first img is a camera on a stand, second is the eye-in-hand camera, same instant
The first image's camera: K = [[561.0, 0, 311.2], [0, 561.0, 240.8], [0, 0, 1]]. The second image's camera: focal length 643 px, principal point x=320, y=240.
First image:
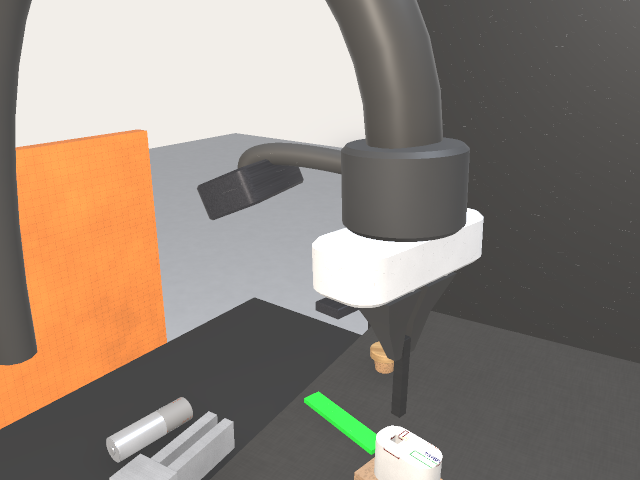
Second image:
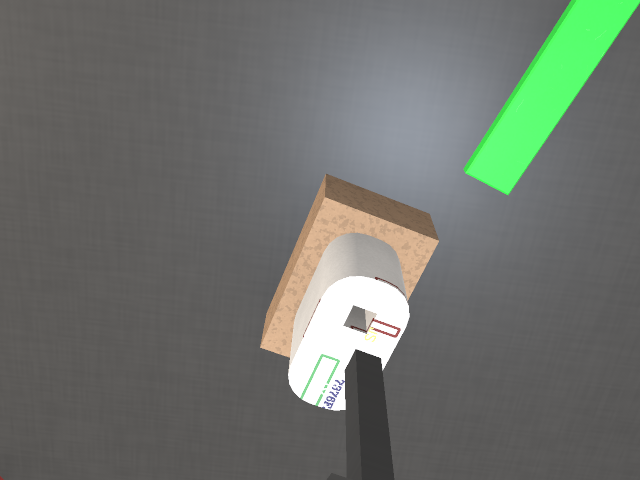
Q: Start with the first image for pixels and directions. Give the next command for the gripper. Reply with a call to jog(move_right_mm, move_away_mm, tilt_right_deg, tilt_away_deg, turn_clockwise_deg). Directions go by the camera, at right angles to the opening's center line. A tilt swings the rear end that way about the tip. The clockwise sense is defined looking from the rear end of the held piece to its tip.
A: jog(0.0, 0.1, 0, 0, 0)

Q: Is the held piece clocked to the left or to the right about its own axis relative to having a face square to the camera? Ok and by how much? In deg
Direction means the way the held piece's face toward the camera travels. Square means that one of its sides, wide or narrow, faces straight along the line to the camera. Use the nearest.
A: Hard to tell from this view: probably between 44° left and 9° left. A closer look or another angle would help.
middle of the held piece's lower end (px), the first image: x=398, y=413
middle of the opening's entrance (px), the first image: x=396, y=439
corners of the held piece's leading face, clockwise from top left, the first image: x=391, y=413, x=397, y=409, x=405, y=413, x=399, y=418
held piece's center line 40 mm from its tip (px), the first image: x=401, y=362
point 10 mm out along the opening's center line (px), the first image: x=397, y=427
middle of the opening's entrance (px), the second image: x=360, y=319
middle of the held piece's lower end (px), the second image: x=362, y=363
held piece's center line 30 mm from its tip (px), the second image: x=367, y=445
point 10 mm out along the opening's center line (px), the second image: x=361, y=339
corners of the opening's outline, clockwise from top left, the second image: x=353, y=305, x=377, y=313, x=366, y=334, x=343, y=325
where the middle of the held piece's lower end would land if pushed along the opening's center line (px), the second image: x=359, y=319
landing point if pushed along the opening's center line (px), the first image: x=396, y=439
